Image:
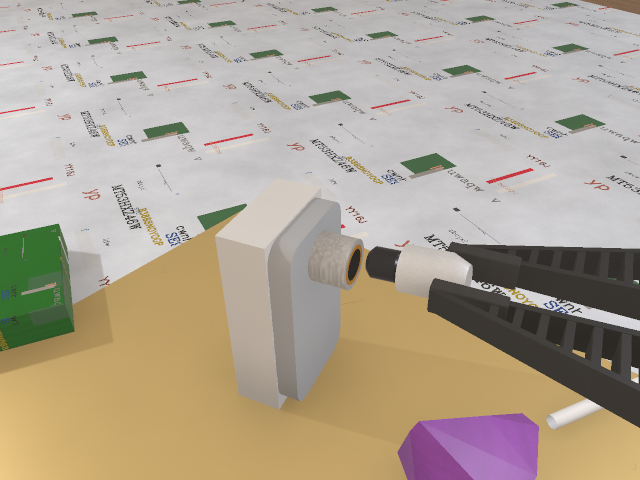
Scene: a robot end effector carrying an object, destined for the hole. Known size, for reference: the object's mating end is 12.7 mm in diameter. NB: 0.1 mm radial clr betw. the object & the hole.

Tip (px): [369, 261]
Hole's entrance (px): [354, 264]
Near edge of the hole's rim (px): [349, 263]
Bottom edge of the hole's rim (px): [350, 280]
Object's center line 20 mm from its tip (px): [418, 271]
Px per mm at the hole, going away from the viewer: 0.7
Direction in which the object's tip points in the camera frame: [-0.89, -0.17, 0.42]
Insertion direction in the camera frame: [-0.91, -0.23, 0.35]

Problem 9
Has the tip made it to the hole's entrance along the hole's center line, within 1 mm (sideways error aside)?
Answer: No
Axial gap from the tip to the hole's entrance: 5 mm
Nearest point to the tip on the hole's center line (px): [365, 267]
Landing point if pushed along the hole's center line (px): [358, 258]

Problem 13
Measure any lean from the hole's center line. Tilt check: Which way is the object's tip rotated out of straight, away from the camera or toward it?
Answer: The tip is rotated 4° away from the camera.

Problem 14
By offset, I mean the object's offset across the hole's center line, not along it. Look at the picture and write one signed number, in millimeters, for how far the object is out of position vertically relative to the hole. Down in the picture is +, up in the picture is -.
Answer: -3 mm

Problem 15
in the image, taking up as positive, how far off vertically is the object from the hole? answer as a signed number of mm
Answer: +3 mm

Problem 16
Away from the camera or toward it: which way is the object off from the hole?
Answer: away

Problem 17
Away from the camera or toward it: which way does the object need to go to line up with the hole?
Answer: toward

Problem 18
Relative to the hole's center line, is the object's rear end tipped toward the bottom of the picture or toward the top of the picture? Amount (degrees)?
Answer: 3° up
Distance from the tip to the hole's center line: 5 mm
